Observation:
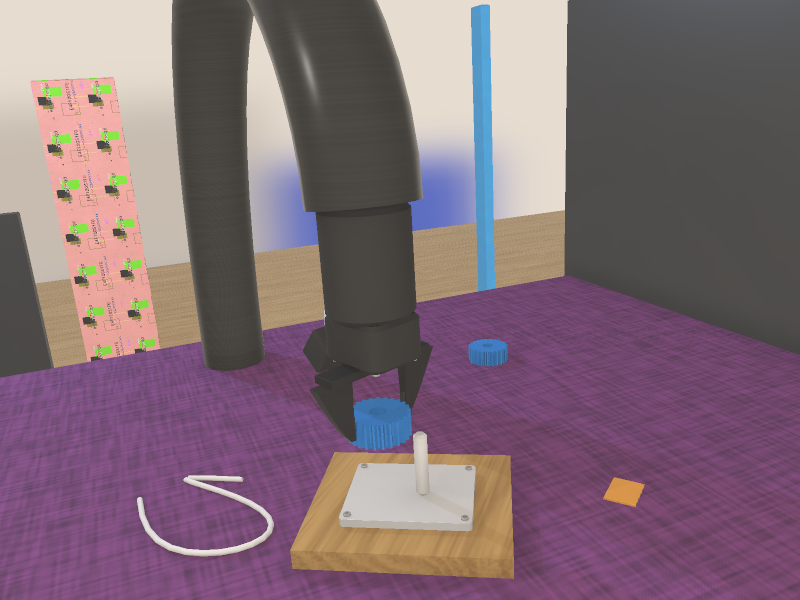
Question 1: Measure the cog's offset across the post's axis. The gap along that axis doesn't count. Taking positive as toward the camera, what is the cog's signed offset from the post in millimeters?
+13 mm
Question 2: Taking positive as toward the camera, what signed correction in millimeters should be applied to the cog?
-13 mm
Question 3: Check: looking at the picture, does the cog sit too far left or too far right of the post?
Too far left
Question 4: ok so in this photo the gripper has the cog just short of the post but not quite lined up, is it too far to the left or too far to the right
too far to the left
